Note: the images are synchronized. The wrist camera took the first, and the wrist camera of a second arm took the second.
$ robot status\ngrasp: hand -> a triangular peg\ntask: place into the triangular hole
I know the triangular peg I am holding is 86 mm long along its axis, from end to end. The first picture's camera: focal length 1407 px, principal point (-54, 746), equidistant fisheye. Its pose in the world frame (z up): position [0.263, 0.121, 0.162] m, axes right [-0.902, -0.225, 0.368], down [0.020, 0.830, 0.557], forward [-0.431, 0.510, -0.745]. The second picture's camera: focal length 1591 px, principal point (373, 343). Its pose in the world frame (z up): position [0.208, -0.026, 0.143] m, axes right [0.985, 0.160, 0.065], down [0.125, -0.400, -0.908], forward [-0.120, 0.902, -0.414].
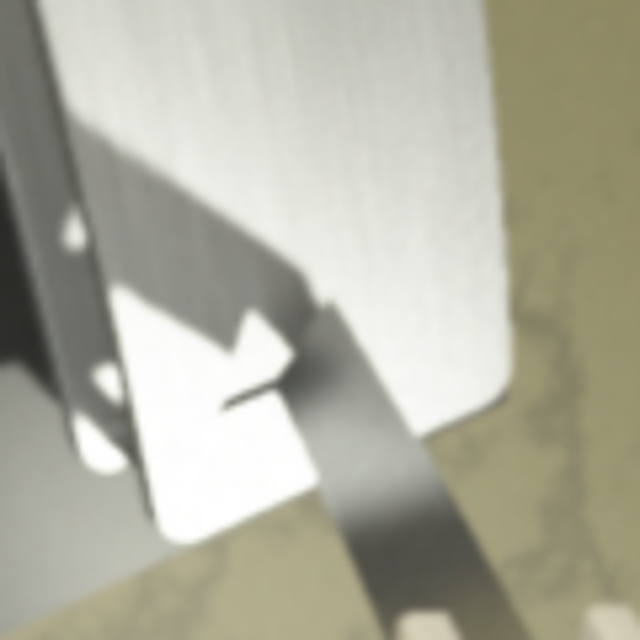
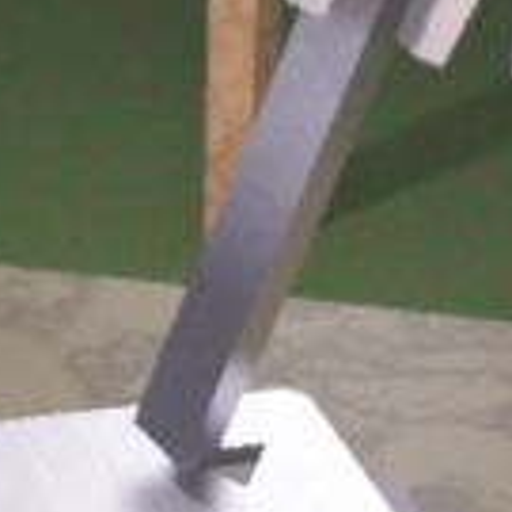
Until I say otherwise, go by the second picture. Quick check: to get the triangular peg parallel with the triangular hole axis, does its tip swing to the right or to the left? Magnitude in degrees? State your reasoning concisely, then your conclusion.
Tip at (178, 448)
50 mm back along its center line: (328, 92)
If it were straight, that would be at (184, 69)
The difference has a component of 146.1 px to the right
At about 8.42 px/mm, that's 146.1 / 8.42 = 17.4 mm
Its tail end leans asin(17.4 / 50) = 20° that way, so its tip points to the left
So: 20° right
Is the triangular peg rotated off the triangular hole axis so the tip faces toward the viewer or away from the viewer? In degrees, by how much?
5° toward
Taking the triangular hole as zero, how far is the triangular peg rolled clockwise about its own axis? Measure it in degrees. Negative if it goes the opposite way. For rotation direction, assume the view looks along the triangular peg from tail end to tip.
+11
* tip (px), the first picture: (326, 353)
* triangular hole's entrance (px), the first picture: (262, 365)
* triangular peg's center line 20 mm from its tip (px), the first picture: (375, 441)
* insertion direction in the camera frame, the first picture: [-0.37, -0.56, 0.74]
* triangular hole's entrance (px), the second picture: (230, 460)
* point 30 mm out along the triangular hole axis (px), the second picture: (236, 246)
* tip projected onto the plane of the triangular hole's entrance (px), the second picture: (177, 466)
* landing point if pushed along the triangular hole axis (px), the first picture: (313, 345)
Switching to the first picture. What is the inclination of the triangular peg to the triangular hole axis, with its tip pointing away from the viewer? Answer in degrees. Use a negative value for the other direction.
+15
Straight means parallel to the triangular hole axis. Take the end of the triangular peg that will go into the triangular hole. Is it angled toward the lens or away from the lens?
Away from the lens
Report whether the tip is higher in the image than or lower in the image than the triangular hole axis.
higher
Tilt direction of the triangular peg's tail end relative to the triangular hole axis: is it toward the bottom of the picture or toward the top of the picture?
down
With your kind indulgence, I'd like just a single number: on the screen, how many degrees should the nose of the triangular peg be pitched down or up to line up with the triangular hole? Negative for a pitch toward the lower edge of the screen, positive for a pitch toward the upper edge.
-15°
